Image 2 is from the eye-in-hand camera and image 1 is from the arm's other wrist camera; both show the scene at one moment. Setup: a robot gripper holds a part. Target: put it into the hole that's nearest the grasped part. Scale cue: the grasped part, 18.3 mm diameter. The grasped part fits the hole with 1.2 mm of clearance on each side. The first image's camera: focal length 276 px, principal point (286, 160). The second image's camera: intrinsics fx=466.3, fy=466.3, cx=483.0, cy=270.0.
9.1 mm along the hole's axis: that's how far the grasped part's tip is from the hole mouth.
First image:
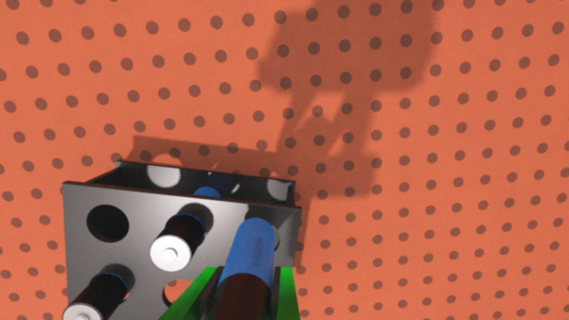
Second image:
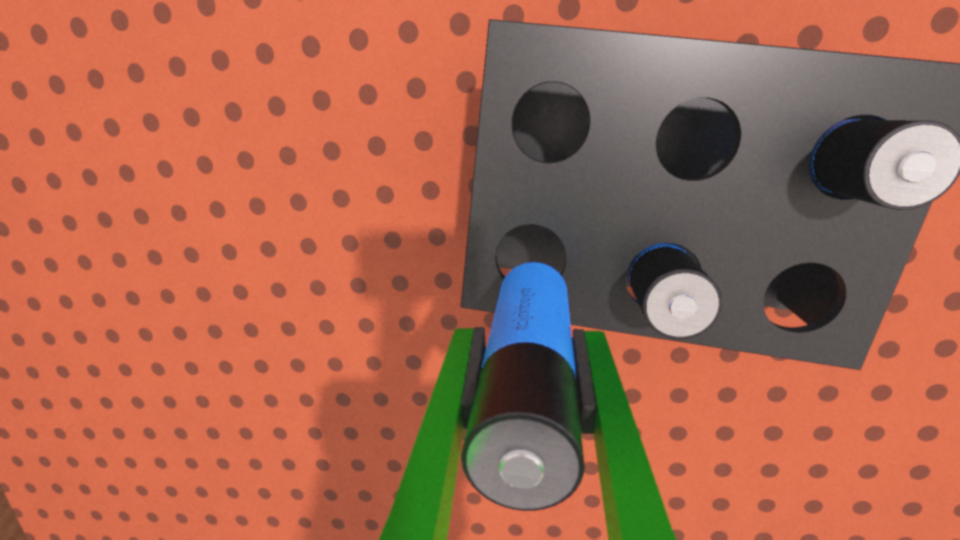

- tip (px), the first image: (255, 235)
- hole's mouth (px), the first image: (259, 239)
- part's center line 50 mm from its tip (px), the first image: (240, 312)
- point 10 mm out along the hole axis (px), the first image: (258, 250)
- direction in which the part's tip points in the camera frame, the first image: [-0.02, -0.19, 0.98]
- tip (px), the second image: (533, 293)
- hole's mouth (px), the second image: (530, 259)
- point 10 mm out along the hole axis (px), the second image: (528, 269)
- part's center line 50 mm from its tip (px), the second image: (526, 403)
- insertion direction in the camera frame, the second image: [0.14, -0.31, 0.94]
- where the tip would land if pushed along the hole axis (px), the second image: (534, 282)
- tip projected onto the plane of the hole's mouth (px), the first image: (257, 226)
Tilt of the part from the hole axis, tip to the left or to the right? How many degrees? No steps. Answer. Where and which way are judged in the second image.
left, 1.0 degrees
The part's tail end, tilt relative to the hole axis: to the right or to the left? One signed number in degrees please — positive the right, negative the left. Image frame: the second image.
1.0
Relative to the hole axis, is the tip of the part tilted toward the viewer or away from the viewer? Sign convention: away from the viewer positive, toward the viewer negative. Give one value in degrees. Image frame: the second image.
-2.0
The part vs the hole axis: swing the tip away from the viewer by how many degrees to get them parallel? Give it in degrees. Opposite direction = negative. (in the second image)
2.0
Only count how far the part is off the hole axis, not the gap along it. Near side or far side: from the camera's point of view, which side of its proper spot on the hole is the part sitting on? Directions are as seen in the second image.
Far side
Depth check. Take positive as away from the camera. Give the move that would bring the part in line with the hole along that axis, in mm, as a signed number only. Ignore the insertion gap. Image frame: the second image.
-6.9
